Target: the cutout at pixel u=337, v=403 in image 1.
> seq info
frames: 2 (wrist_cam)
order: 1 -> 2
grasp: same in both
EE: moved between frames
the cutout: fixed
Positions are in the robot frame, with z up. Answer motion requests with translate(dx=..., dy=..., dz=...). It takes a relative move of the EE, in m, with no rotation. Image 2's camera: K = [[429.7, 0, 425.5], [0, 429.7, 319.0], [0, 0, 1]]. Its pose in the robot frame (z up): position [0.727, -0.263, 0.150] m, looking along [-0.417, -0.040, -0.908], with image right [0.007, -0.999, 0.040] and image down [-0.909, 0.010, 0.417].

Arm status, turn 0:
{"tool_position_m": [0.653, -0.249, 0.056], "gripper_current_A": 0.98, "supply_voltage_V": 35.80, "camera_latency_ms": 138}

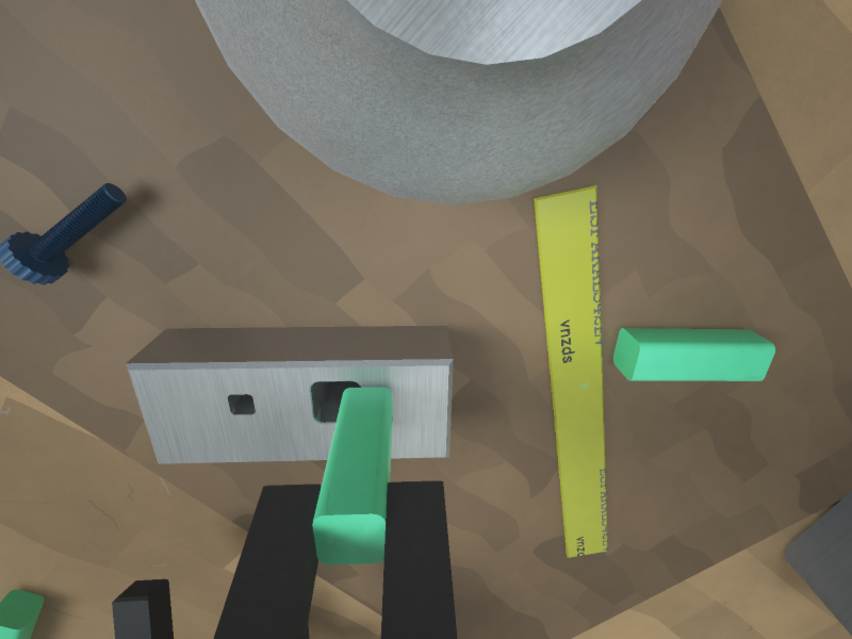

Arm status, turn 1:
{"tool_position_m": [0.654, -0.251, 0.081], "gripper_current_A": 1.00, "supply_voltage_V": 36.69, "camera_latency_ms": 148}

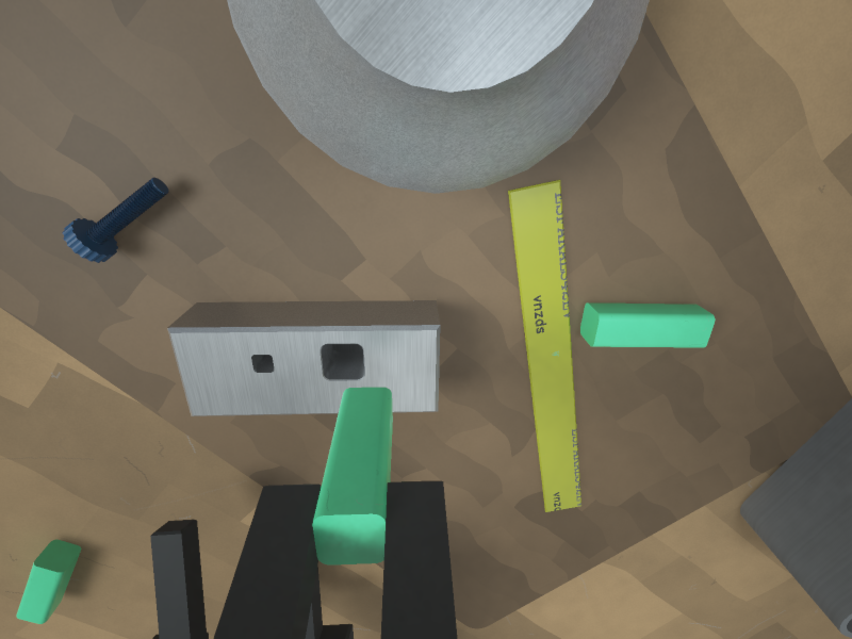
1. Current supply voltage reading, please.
36.69 V
